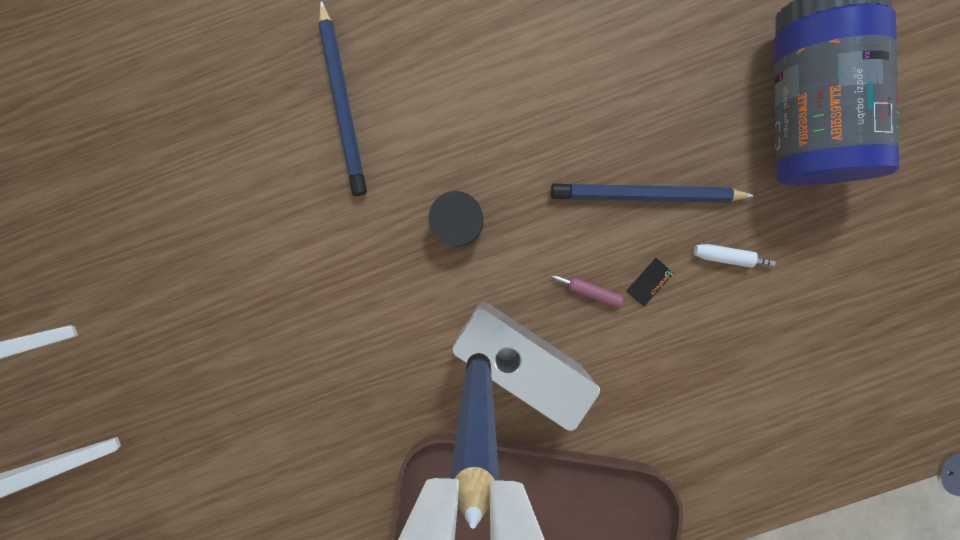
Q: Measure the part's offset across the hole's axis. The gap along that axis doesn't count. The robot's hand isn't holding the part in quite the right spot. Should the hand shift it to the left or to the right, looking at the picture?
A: It should shift it to the right.
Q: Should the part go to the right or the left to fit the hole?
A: It should go to the right.
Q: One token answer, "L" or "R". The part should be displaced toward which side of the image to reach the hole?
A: R
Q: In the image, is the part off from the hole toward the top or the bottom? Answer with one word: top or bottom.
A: top
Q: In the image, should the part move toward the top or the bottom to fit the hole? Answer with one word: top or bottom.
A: bottom
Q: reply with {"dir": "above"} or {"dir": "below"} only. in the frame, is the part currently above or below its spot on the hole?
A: {"dir": "above"}
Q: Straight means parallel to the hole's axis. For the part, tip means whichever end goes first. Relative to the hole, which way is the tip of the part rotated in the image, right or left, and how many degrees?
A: Left, 2 degrees
